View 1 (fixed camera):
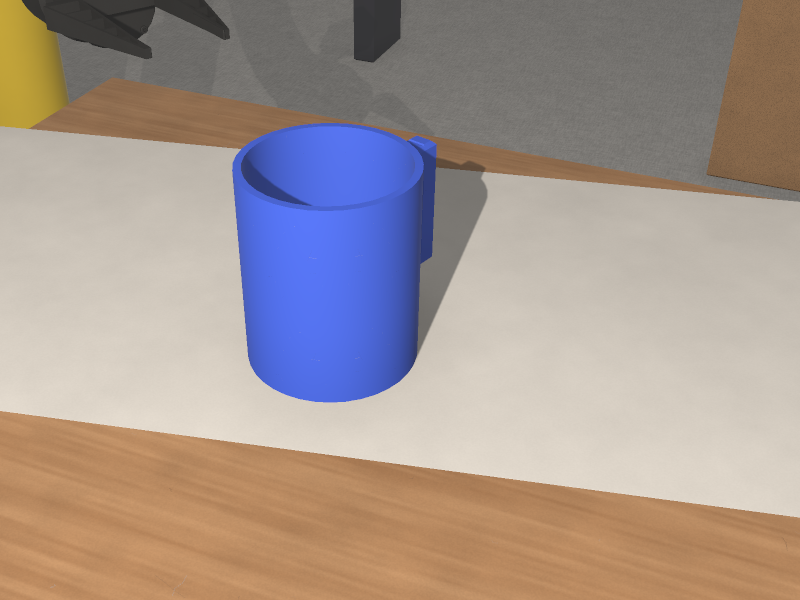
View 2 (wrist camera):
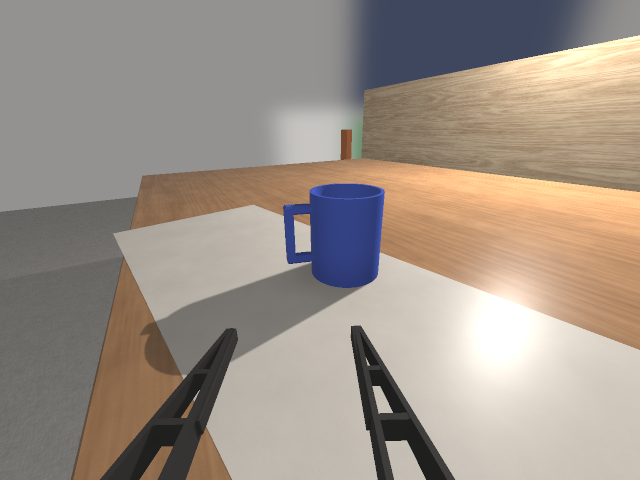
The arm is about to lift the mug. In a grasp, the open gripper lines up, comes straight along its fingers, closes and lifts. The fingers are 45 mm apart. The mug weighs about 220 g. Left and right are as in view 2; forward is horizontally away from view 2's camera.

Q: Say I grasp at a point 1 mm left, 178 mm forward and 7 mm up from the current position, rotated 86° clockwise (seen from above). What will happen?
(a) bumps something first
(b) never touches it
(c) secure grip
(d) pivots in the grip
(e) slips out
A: e
